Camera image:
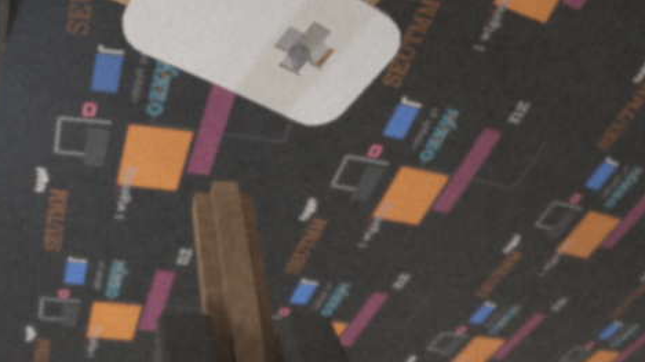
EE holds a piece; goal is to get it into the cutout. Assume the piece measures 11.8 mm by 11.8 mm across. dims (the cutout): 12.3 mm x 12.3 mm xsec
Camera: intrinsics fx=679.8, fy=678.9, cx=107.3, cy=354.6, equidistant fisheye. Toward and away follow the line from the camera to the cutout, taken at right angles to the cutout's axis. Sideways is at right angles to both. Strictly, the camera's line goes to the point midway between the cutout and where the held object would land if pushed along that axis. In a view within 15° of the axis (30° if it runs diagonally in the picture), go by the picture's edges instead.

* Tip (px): (221, 202)
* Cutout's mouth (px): (307, 49)
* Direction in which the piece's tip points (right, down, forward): [0.00, -0.85, 0.52]

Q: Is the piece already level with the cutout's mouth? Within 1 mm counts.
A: No
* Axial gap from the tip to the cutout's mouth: 14.2 mm
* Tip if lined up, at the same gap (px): (323, 91)
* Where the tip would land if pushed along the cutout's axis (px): (214, 156)

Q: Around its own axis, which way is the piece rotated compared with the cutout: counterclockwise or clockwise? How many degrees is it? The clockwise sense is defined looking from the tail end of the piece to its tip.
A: 25° counterclockwise

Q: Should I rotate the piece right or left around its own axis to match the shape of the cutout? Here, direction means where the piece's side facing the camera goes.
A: Right

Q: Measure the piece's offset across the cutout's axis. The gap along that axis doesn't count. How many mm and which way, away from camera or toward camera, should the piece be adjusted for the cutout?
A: 22.8 mm toward the camera.

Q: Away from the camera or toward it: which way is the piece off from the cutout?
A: away

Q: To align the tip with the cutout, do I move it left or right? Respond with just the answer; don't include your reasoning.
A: Right

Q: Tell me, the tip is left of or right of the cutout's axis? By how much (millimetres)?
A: 24.4 mm left
